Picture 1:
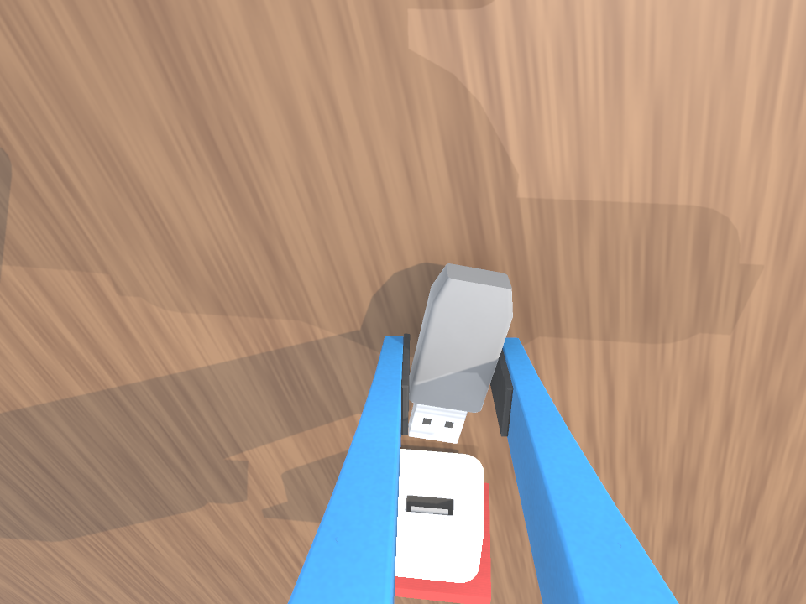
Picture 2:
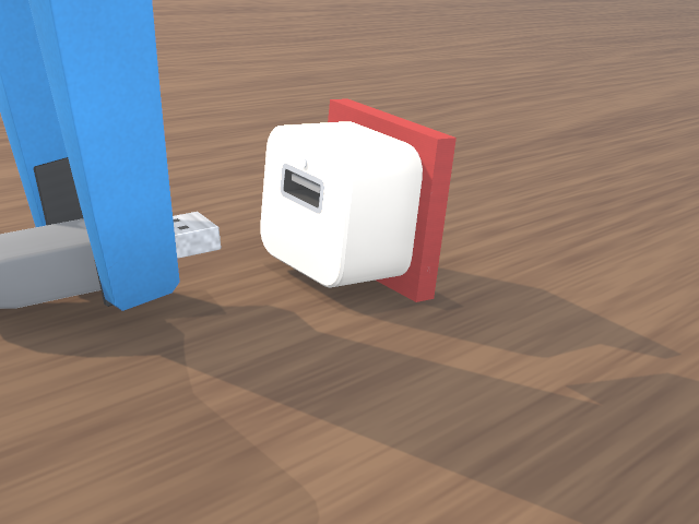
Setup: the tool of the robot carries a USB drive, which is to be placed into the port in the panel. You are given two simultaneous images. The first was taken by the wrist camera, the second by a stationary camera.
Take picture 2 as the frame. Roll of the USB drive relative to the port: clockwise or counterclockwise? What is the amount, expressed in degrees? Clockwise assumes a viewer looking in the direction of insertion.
5.0° counterclockwise
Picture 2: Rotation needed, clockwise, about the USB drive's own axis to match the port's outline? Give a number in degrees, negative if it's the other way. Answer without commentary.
+5.0
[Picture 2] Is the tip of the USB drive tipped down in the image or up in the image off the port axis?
Up
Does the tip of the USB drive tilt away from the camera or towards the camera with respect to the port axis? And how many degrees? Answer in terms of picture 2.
13.4° towards
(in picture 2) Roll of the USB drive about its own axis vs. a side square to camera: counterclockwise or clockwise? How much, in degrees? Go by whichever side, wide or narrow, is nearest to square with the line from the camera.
17.9° clockwise
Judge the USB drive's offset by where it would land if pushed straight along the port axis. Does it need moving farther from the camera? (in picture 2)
No.
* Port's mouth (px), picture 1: [429, 505]
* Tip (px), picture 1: [432, 434]
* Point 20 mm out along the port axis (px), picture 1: [430, 456]
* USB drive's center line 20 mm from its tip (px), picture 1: [451, 368]
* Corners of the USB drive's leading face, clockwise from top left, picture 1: [408, 424], [455, 431], [457, 444], [408, 437]
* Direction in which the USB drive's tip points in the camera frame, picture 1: [-0.19, 0.85, 0.49]
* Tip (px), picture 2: [209, 229]
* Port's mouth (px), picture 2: [301, 188]
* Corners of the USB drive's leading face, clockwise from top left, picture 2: [198, 210], [219, 226], [221, 249], [200, 233]
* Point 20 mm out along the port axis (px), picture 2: [213, 197]
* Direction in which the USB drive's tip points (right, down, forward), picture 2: [0.90, -0.20, 0.39]
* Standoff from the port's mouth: 20.4 mm
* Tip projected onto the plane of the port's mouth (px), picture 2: [298, 218]
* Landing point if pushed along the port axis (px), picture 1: [431, 483]
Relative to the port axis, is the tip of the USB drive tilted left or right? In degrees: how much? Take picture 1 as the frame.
11.4° left
